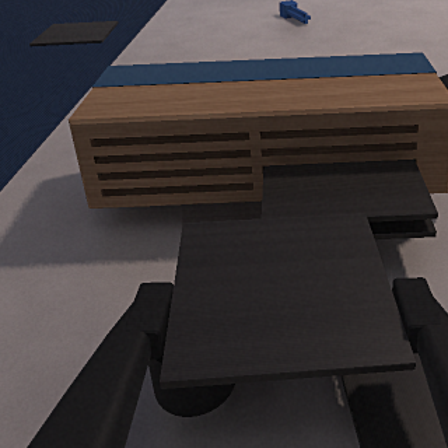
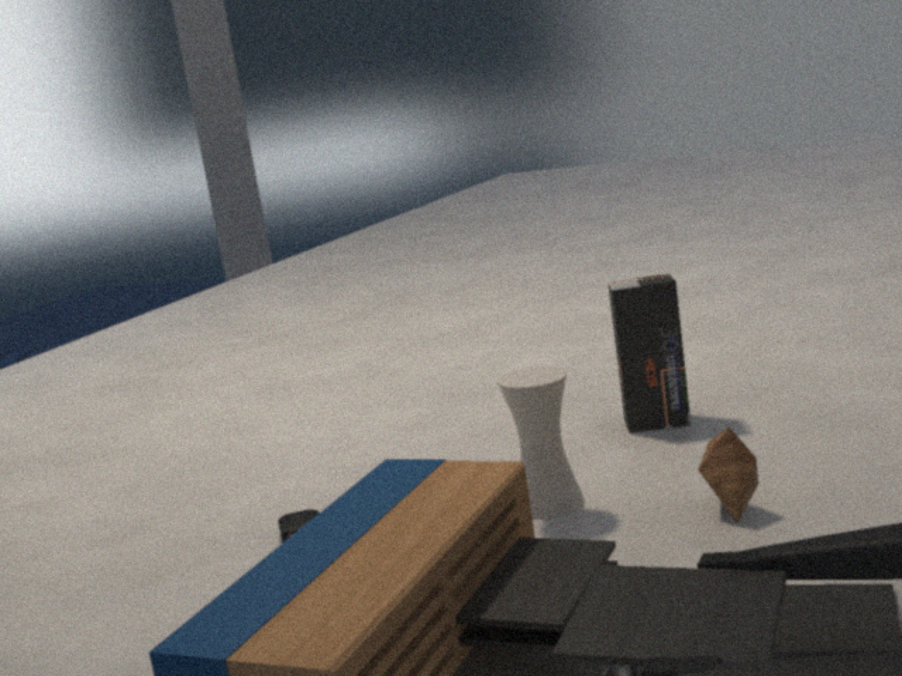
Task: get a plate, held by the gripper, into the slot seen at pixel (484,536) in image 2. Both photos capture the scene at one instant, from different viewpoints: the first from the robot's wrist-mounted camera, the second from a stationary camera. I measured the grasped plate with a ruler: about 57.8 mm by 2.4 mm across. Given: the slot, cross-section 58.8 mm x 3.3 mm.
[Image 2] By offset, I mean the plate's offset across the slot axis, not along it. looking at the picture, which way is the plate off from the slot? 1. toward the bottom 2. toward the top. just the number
1
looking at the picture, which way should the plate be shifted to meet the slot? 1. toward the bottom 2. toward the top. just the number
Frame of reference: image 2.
2
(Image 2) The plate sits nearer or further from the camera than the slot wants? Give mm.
Nearer, 16 mm.
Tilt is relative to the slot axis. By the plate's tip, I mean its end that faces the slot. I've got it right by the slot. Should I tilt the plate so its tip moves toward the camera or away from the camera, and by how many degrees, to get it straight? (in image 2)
Tip away from the camera, 4°
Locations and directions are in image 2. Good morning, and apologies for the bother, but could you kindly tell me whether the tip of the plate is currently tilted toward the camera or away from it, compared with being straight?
Toward
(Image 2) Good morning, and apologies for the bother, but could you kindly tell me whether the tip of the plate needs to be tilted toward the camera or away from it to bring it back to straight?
Away
